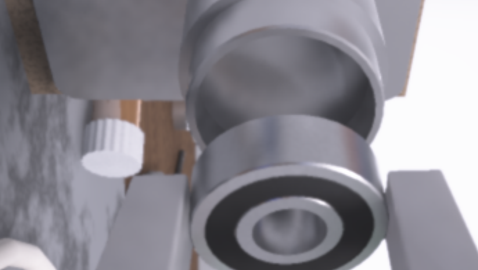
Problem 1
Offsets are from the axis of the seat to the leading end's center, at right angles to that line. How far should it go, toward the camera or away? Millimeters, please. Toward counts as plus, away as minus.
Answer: +4 mm
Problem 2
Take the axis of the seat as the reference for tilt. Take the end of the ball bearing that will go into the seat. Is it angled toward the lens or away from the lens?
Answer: Toward the lens
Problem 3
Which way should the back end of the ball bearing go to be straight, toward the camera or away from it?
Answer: Toward the camera, by 5°.
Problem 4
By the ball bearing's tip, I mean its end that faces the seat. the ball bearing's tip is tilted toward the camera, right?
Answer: yes
